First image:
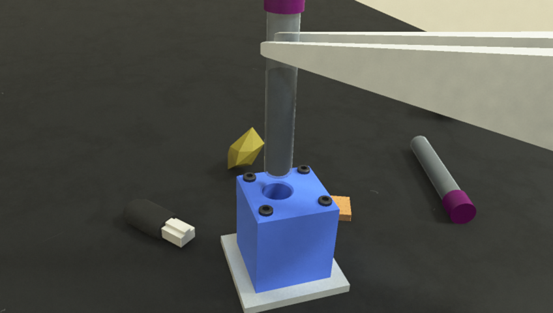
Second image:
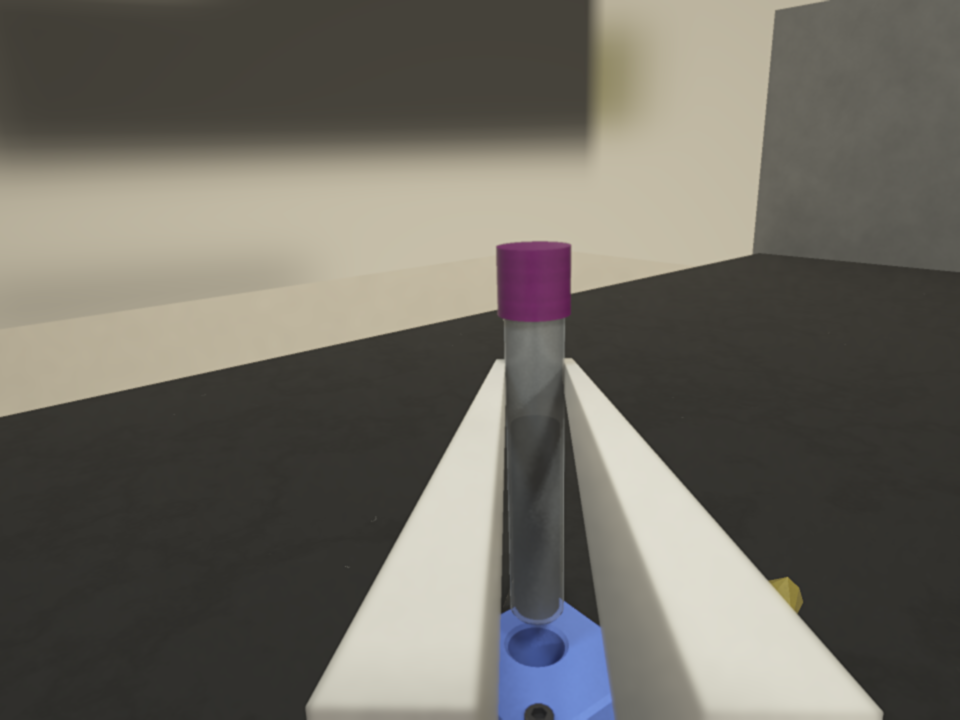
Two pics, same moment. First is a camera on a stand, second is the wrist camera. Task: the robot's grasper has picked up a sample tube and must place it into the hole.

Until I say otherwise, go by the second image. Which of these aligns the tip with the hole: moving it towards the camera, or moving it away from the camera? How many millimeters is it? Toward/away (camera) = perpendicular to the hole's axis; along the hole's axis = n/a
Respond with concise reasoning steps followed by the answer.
The second image: tip at (537, 609), hole at (536, 643)
The first image: tip at (277, 171), hole at (277, 189)
Let g be the gap along the axis, d the offset away from the second image's camera, and s the offset to the right in the second image
s ≈ 0.2 mm
In the second image it looks 8.0 mm out along the axis: 0.76 g + 0.65 d = 8.0
In the first image it looks 0.0 mm across the axis (right is positive): -0.93 d + 0.36 s = 0.0
Solving: g = 10.5 mm, d = 0.1 mm
So: Towards, 0.1 mm
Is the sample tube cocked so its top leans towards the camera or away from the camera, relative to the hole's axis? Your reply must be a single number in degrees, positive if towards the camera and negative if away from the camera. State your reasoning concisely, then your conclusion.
If it were straight, the sample tube would be seen about 52° from end-on
It's seen about 53° from end-on
Its top leans 53 - 52 = 1° away from the camera, so its tip points towards the camera
So: -1
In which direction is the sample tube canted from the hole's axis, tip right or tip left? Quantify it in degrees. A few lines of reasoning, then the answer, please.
Tip at (537, 609)
50 mm back along its center line: (535, 427)
If it were straight, that would be at (536, 428)
The difference has a component of 1.0 px left
At about 4.3 px/mm, that's 1.0 / 4.3 = 0.2 mm
Its top leans asin(0.2 / 50) = 0° that way
So: 0°
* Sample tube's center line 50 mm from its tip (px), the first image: (281, 73)
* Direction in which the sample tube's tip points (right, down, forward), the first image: [-0.03, 0.86, 0.51]
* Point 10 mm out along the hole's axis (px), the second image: (536, 611)
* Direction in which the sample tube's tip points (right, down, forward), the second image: [0.03, 0.96, 0.29]
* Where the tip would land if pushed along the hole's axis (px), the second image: (537, 643)
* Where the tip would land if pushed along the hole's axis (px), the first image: (277, 189)
